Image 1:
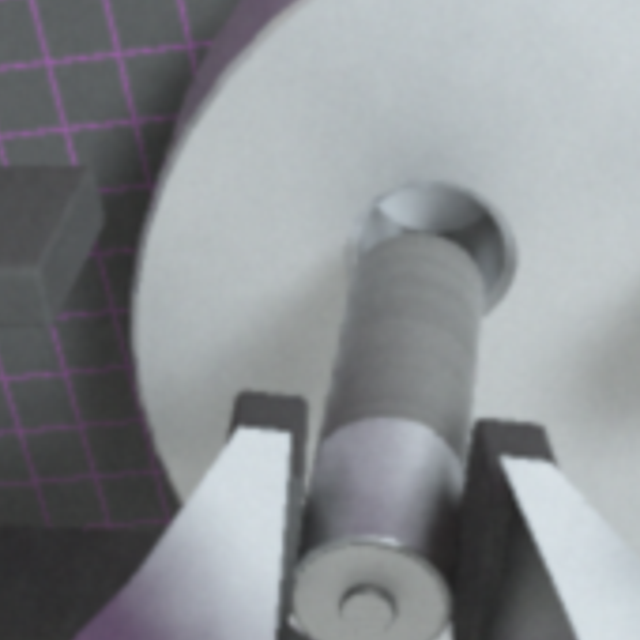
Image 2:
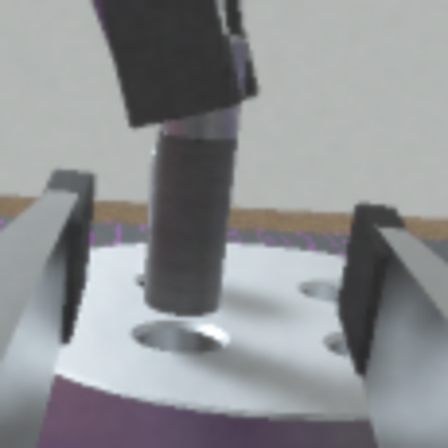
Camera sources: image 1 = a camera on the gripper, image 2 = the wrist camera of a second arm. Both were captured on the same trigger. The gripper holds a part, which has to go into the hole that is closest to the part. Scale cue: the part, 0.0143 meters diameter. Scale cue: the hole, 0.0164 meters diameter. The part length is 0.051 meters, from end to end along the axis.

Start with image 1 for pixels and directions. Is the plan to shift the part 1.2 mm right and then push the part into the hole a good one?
No. Tilt the part's back end 3° right, pivoting on its leading end. Then make that move, and guide it straight in.
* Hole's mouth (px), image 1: (430,258)
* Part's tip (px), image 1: (417,289)
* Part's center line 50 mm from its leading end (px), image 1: (368,603)
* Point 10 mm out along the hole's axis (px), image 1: (427,306)
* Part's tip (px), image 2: (181,304)
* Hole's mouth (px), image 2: (180,336)
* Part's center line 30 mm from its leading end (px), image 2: (196,147)
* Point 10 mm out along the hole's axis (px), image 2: (183,285)
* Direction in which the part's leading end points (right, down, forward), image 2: [-0.09, 0.95, 0.30]
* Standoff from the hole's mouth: 6.7 mm
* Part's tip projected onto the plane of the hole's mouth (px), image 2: (179,338)
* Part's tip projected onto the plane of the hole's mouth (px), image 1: (419,258)
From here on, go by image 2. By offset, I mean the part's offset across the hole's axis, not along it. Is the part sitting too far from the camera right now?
No
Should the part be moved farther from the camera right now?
Yes
